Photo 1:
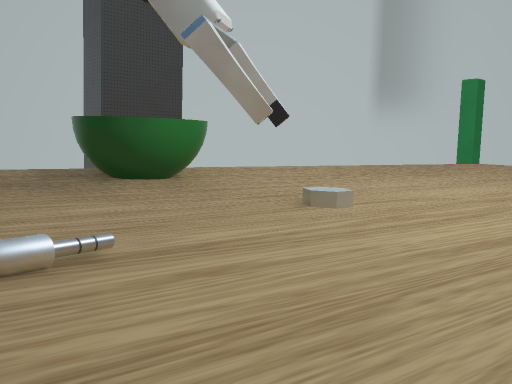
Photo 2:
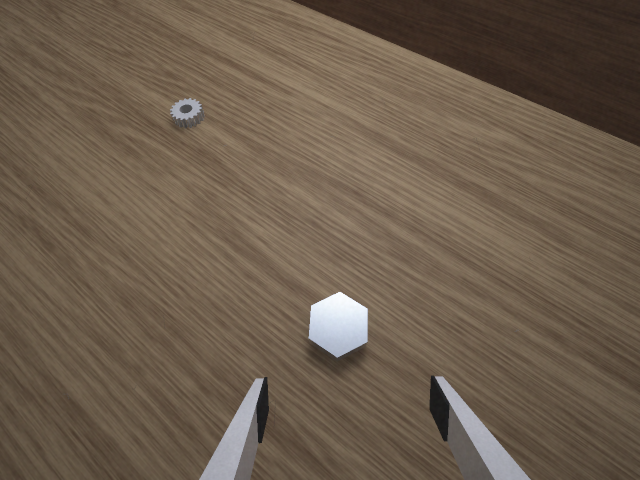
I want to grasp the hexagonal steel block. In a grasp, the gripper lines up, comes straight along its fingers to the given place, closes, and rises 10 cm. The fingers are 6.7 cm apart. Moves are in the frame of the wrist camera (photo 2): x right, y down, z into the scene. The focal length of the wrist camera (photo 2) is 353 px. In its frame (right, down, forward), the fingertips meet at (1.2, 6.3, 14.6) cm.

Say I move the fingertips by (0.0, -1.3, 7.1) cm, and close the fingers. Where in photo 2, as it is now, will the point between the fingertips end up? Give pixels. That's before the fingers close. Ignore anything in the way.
(339, 322)

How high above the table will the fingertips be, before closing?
1.1 cm

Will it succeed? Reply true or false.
true

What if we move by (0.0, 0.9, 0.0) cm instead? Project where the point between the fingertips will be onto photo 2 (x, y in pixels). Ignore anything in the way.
(348, 415)

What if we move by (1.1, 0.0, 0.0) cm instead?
(376, 393)
